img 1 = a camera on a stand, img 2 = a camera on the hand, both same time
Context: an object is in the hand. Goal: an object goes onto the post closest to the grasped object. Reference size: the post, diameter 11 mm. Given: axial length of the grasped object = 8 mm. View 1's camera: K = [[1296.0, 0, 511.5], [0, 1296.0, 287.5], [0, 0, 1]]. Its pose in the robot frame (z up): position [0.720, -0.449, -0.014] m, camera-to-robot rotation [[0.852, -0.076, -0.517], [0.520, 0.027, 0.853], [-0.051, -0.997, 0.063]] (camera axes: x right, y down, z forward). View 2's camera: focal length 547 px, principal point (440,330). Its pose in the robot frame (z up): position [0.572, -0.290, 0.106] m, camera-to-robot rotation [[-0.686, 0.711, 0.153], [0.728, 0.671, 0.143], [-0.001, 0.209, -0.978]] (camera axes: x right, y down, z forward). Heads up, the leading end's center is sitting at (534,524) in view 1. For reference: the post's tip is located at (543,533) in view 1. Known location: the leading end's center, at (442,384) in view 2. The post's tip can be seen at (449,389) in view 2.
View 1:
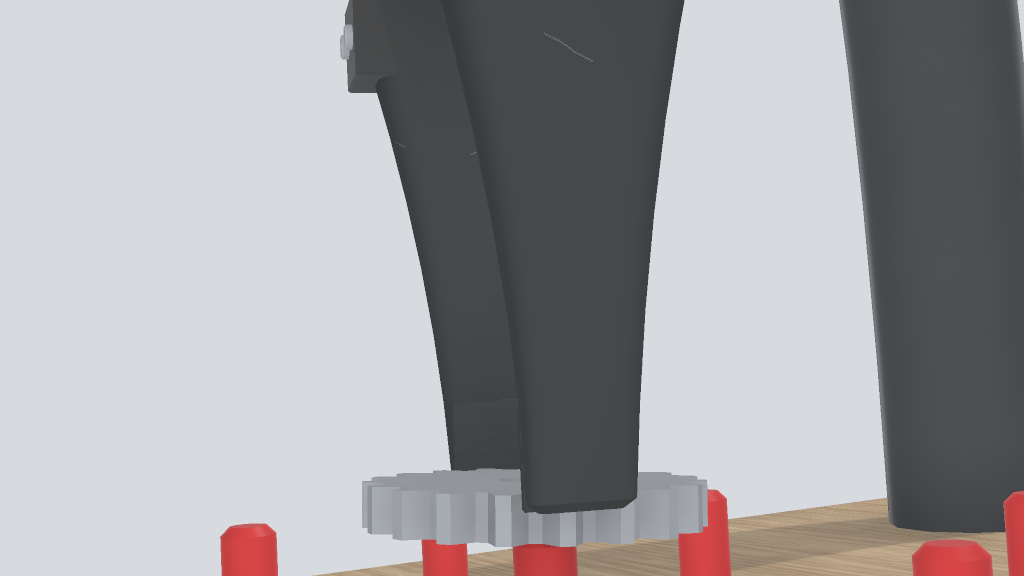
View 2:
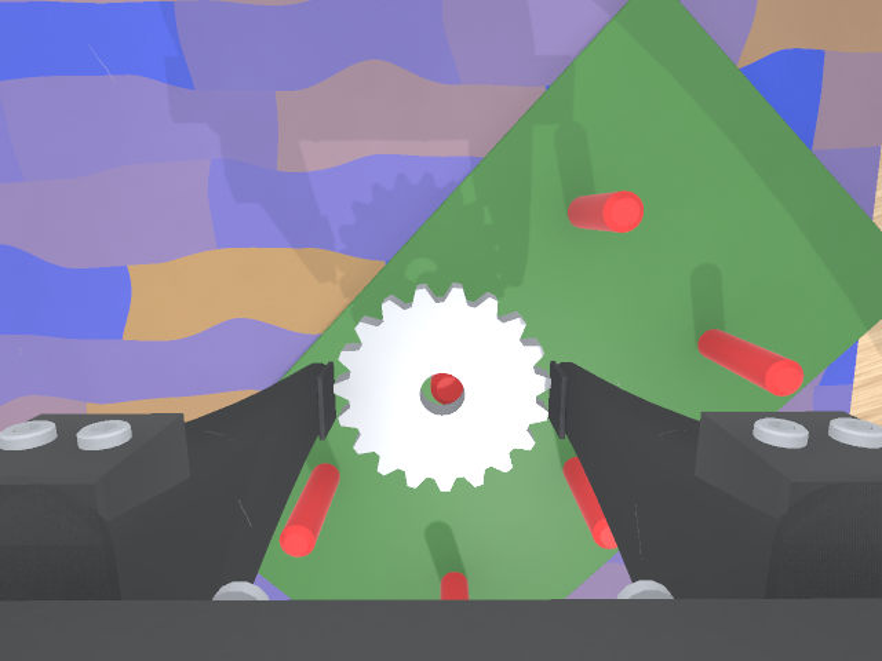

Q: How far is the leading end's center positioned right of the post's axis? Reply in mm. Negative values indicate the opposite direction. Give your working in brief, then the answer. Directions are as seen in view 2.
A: Leading end at (442,384), post at (449,389)
Gap along the axis ≈ 1.8 mm
Pushed straight on, it lands at (442,382)
Its miss has a component of 7.0 px left
Scale that way ≈ 3.51 px/mm
Offset = 7.0 / 3.51 = 2.0 mm
Answer: -2.0

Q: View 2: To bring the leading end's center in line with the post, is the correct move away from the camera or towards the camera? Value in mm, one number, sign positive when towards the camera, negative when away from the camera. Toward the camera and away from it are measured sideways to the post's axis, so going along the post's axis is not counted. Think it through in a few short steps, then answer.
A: View 2: leading end at (442,384), post at (449,389)
View 1: leading end at (534,524), post at (543,533)
Let g be the gap along the axis, d the offset away from view 2's camera, and s the offset to the right in view 2
s ≈ -2.0 mm
In view 2 it looks -1.4 mm out along the axis: 0.31 g + 0.95 d + 0.02 s = -1.4
In view 1 it looks 1.5 mm out along the axis: 0.99 g + 0.03 d + 0.12 s = 1.5
Solving: g = 1.8 mm, d = -2.0 mm
Answer: -2.0

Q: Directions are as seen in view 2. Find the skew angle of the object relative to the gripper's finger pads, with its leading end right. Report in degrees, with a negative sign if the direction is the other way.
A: 0

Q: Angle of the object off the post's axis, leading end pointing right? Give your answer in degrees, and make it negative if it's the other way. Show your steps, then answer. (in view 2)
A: Leading end at (442,384)
10 mm back along its center line: (442,397)
If it were straight, that would be at (442,396)
The difference has a component of 0.2 px left
At about 3.8 px/mm, that's 0.2 / 3.8 = 0.1 mm
Its rear end leans asin(0.1 / 10) = 1° that way, so its leading end points right
Answer: 1

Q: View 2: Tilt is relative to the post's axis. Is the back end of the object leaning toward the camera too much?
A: No

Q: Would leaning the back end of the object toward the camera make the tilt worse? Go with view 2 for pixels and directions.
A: No
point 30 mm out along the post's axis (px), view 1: (534,358)
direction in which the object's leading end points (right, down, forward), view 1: [0.01, 1.00, -0.07]
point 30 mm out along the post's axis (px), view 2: (451,430)
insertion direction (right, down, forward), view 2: [0.00, -0.21, 0.98]
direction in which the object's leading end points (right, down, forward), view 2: [0.01, -0.25, 0.97]
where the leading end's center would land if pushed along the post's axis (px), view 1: (535,535)
